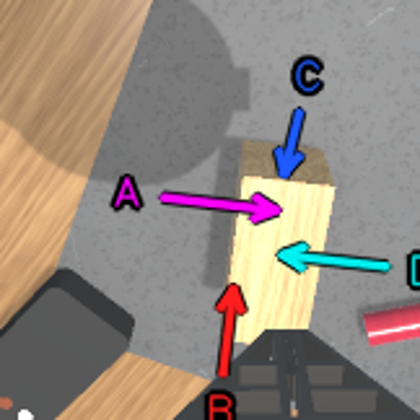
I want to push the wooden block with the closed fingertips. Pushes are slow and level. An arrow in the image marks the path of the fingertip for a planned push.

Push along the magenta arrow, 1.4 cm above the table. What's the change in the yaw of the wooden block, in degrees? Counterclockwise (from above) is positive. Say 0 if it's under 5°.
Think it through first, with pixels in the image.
The push goes from [163, 197] to [275, 210].
In the image, it goes mostly right.
The center of mass is at [273, 242]. Projected to the push's height, it's at [272, 234].
The push's line passes above the center of mass.
Pushing right, above the center of mass, turns it clockwise.
Answer: -44
